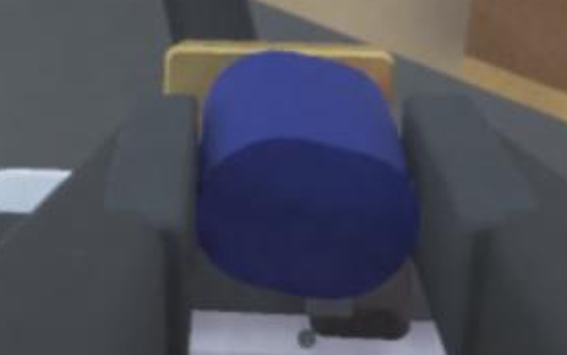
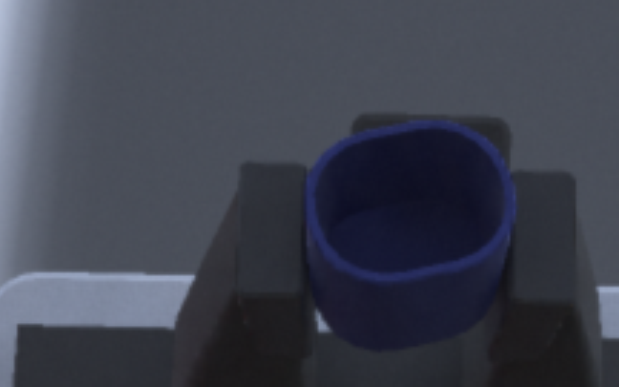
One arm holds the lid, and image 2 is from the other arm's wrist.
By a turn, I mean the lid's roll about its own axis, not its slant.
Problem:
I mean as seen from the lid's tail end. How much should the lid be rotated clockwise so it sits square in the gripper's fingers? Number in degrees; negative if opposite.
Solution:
-15
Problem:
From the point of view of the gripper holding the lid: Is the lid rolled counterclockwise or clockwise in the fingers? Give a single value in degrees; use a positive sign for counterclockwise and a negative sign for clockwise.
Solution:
-15
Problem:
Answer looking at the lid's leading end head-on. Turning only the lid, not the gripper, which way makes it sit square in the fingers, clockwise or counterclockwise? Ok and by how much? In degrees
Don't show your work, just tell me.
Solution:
15° clockwise
